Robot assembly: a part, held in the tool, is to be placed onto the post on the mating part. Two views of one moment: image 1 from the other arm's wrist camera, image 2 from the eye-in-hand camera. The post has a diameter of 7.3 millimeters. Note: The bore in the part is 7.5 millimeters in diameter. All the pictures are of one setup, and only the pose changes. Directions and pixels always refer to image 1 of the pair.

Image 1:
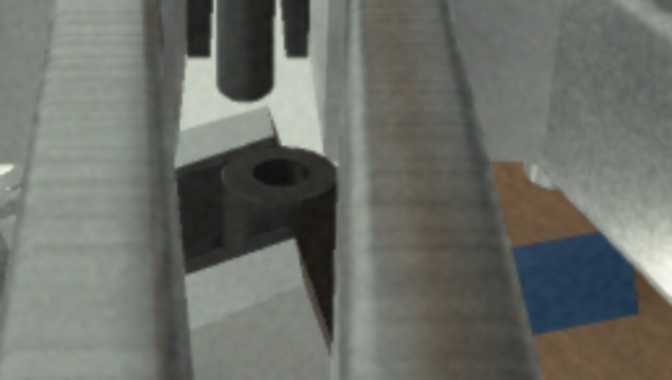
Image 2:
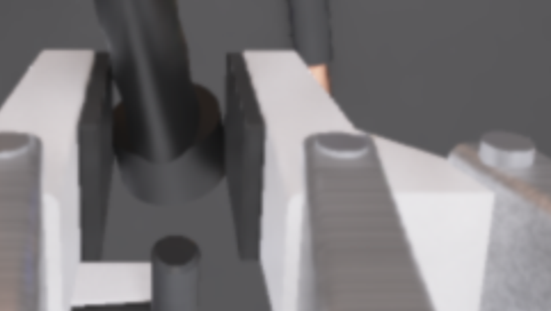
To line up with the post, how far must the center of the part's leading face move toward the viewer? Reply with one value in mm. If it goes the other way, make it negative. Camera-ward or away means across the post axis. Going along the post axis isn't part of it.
0
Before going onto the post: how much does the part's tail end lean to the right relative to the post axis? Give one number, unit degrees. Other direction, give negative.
1
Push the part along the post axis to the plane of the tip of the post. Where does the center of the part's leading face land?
(282,89)

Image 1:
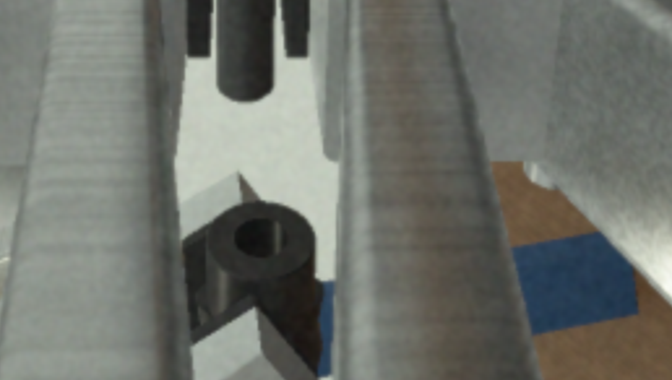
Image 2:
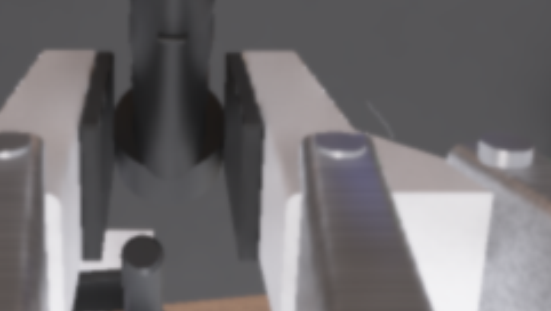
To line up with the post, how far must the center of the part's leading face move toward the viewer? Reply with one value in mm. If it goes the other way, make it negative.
4
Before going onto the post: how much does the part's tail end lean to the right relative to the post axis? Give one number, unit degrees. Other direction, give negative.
0
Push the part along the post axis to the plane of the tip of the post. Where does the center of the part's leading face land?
(262,71)

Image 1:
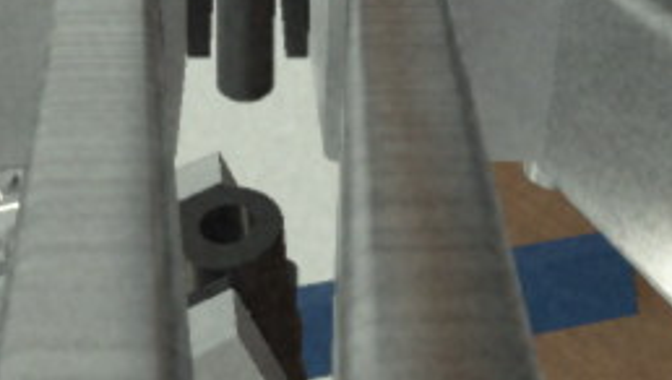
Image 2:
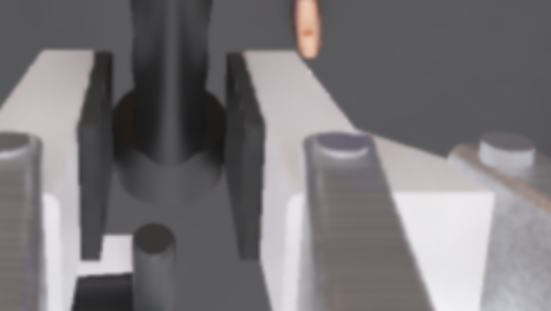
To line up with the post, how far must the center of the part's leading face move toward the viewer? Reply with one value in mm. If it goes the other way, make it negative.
2
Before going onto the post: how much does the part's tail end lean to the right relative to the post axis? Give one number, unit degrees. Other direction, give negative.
5
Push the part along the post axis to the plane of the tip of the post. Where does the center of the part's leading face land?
(226,81)

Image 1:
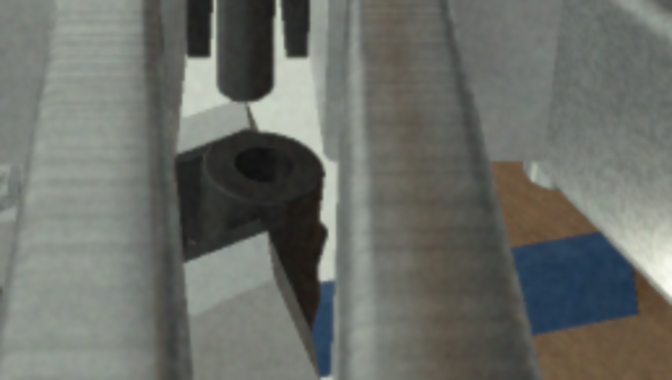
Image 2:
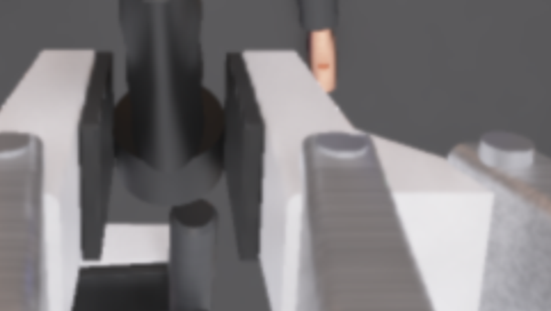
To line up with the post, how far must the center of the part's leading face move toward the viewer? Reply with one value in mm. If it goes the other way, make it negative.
-3
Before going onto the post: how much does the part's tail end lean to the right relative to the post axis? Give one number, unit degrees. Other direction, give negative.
-5
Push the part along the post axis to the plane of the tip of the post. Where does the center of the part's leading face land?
(264,105)

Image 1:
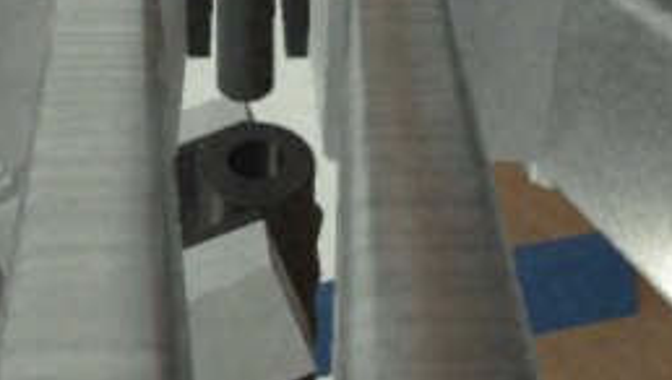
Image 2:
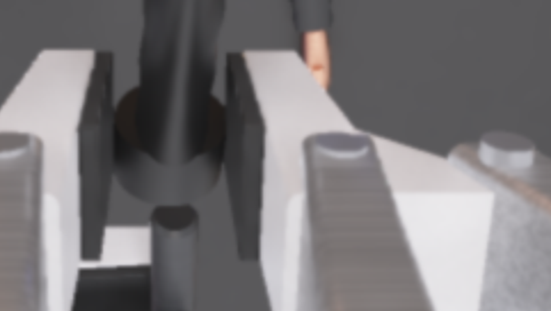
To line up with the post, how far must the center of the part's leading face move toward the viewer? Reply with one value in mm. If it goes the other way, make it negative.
-1
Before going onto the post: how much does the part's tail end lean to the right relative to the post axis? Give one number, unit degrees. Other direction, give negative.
-1
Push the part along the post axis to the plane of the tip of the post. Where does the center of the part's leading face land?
(256,95)

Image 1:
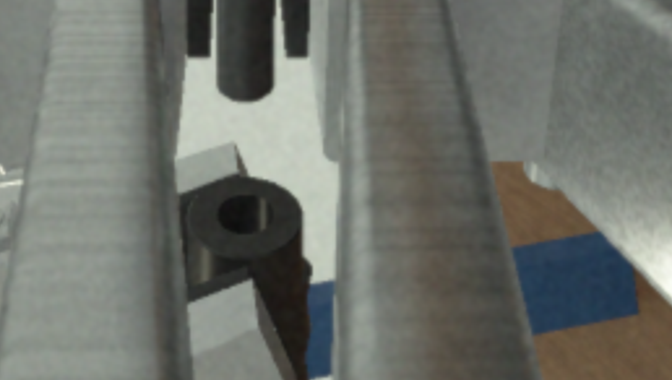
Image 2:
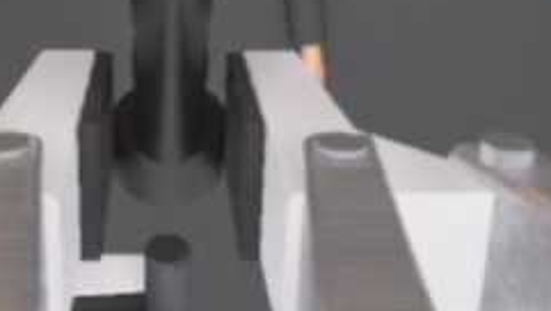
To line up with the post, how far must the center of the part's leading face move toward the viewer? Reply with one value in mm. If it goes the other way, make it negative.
0
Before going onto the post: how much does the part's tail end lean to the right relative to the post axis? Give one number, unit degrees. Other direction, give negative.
0
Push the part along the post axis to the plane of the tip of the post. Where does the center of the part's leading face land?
(245,90)
